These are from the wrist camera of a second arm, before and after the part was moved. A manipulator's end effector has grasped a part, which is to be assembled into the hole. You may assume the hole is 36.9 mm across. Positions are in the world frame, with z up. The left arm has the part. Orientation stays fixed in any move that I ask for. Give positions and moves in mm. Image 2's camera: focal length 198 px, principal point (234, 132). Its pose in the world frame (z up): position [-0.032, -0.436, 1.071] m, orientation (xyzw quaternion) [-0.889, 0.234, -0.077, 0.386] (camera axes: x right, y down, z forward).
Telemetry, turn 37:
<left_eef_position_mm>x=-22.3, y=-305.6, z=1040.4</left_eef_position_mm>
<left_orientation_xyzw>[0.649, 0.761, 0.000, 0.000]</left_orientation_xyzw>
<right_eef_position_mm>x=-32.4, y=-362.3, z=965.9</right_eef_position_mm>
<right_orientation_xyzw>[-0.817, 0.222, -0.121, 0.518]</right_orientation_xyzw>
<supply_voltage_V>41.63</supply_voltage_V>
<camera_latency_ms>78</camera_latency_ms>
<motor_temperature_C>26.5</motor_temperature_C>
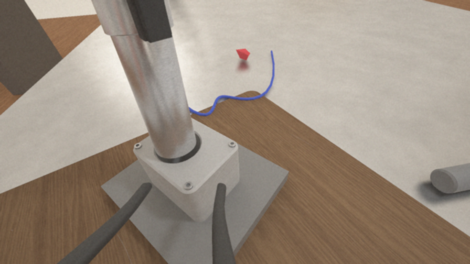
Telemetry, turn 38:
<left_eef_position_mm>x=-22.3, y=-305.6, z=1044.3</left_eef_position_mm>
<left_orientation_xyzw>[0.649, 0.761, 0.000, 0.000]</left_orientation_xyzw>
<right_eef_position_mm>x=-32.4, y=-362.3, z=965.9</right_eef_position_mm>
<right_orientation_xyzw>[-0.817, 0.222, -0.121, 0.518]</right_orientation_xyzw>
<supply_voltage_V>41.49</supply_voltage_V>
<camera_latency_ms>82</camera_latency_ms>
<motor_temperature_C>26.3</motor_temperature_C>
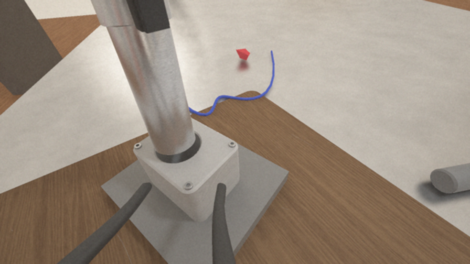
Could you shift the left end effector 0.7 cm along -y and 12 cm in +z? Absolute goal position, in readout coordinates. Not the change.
x=-22.3, y=-312.6, z=1164.3
